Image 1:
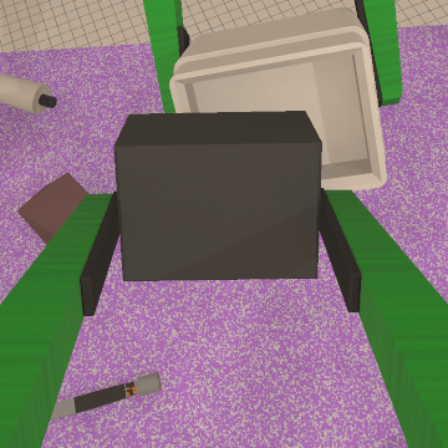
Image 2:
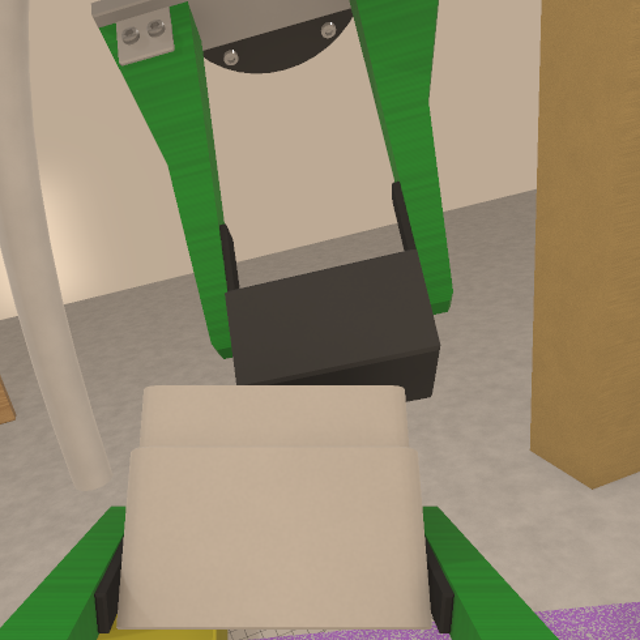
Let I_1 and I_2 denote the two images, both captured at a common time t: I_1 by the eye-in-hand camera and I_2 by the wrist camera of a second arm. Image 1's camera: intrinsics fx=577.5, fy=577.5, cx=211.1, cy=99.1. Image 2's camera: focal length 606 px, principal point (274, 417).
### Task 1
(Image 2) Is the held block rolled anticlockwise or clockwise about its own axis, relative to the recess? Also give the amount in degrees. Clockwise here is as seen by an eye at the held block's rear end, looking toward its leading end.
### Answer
clockwise, 11 degrees

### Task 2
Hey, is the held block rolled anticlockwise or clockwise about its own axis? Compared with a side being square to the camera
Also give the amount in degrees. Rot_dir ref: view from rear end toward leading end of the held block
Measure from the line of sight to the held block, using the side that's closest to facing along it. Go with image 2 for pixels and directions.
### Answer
clockwise, 1 degree

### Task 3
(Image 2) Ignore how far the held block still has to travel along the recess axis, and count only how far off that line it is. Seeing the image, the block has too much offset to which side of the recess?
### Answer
The right

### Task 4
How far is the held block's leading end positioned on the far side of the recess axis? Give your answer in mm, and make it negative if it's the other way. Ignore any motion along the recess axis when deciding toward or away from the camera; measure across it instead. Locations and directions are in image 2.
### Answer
6

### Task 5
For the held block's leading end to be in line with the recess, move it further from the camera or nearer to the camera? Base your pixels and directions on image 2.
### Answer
nearer

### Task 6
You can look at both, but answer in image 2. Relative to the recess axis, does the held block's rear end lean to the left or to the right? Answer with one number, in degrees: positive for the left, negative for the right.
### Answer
8
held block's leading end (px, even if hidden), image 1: (218, 171)
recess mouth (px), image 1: (278, 131)
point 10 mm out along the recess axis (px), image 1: (277, 146)
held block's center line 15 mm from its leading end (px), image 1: (218, 196)
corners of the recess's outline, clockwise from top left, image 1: (182, 86), (354, 56), (373, 176), (209, 198)
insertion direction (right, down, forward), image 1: [0.14, -0.31, 0.94]
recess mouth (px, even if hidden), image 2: (274, 419)
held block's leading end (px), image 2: (343, 394)
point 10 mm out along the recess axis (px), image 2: (274, 378)
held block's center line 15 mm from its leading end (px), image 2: (332, 337)
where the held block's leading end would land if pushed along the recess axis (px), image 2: (344, 427)
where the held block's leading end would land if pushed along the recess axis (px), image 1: (222, 158)

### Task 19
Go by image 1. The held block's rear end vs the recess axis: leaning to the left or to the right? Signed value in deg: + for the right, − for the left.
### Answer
7

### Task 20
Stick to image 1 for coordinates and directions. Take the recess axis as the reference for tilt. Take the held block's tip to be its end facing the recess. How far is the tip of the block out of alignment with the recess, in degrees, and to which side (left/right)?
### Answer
7 degrees, left
